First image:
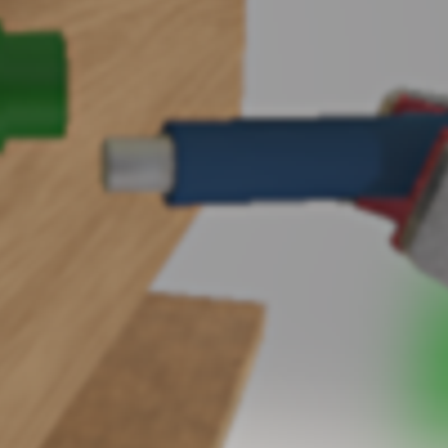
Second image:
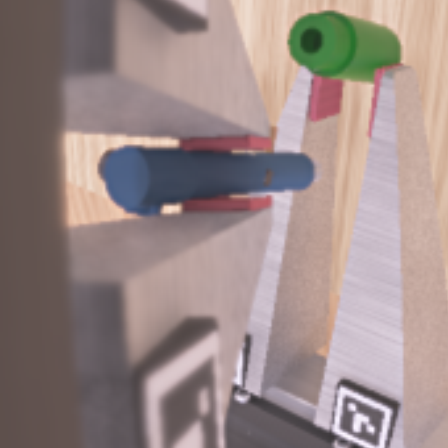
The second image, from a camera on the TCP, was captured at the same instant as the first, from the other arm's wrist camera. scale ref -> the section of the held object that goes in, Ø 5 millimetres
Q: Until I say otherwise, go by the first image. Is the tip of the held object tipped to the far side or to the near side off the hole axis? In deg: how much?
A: near side, 1 degree
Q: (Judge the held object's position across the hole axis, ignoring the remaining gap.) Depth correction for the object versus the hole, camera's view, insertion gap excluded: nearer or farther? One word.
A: farther
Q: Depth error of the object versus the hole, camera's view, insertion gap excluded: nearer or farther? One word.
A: nearer
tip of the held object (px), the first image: (104, 165)
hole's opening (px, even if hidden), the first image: (62, 84)
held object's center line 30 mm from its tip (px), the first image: (417, 155)
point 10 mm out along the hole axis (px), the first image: (152, 82)
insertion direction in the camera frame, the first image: [-1.00, 0.02, -0.01]
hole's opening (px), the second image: (311, 40)
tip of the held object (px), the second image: (312, 170)
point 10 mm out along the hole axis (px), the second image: (286, 35)
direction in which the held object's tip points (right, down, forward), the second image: [0.53, -0.03, 0.85]
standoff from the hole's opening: 0 mm
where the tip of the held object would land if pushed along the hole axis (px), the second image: (313, 170)
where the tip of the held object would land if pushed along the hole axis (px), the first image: (102, 165)
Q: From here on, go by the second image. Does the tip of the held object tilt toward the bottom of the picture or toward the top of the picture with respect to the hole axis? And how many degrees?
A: down, 1 degree
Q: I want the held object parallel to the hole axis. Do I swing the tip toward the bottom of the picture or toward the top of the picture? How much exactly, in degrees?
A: up, 1 degree
